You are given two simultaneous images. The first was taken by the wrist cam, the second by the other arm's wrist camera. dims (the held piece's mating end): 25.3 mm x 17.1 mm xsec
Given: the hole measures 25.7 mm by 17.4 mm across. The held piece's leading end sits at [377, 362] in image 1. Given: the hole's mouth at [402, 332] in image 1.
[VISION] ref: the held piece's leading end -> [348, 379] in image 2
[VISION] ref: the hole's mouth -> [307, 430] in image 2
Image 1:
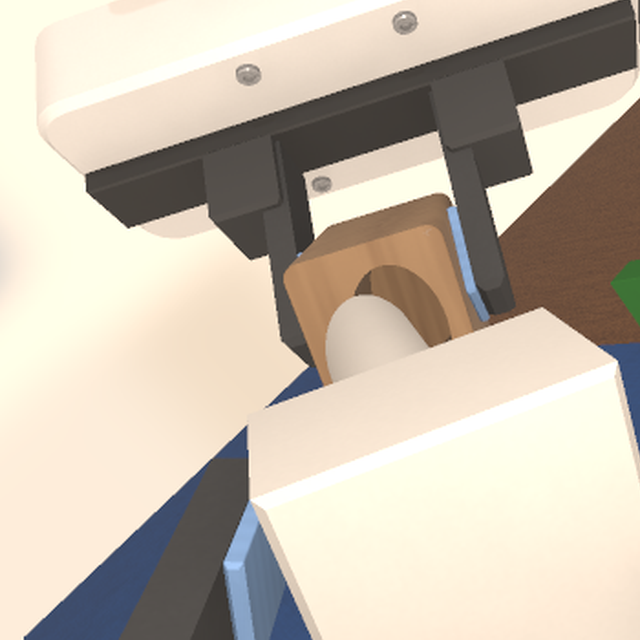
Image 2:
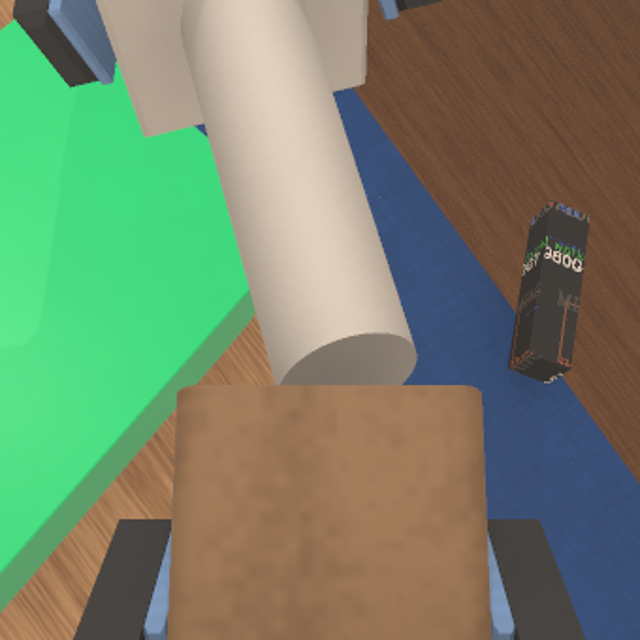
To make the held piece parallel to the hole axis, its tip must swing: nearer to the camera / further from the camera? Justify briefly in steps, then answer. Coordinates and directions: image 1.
Tip at [377, 362]
50 mm back along its center line: [437, 480]
If it were straight, that would be at [328, 496]
The difference has a component of 41.7 px nearer to the camera
At about 7.22 px/mm, that's 41.7 / 7.22 = 5.8 mm
Its rear end leans asin(5.8 / 50) = 7° that way, so its tip points further from the camera
So: Nearer
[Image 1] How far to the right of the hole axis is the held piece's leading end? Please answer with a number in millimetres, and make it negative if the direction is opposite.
-2.5
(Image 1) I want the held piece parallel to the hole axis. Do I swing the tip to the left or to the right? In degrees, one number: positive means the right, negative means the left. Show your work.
Tip at [377, 362]
50 mm back along its center line: [437, 480]
If it were straight, that would be at [328, 496]
The difference has a component of 98.3 px to the right
At about 8.11 px/mm, that's 98.3 / 8.11 = 12.1 mm
Its rear end leans asin(12.1 / 50) = 14° that way, so its tip points to the left
So: +14
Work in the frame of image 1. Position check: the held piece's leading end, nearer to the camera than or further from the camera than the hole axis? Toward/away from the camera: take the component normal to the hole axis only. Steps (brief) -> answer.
Image 1: tip at [377, 362], hole at [402, 332]
Image 2: tip at [348, 379], hole at [307, 430]
Let g be the gap along the axis, d the offset away from image 1's camera, and s the offset to the right in image 1
s ≈ -2.5 mm
In image 1 it looks 6.5 mm out along the axis: 0.31 g + 0.95 d + 0.02 s = 6.5
In image 2 it looks 6.1 mm out along the axis: 0.97 g - 0.2 d - 0.16 s = 6.1
Solving: g = 6.8 mm, d = 4.7 mm
So: Further
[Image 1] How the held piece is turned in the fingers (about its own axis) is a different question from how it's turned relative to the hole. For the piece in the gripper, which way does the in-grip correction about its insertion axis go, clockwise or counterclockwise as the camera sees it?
clockwise
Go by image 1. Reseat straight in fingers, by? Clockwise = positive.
+17°
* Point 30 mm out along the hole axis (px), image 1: [383, 390]
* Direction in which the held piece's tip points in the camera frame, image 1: [-0.26, -0.31, 0.91]
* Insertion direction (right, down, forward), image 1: [0.01, -0.35, 0.94]
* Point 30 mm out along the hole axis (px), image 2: [308, 193]
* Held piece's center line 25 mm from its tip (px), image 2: [295, 201]
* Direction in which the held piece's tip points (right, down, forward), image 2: [0.26, 0.93, -0.27]
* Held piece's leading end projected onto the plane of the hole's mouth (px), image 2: [348, 435]
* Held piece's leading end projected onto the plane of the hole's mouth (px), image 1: [381, 350]
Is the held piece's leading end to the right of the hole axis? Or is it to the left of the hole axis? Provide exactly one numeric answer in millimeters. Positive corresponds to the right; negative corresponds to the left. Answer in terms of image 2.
+4.8
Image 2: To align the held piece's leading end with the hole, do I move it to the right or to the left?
Left
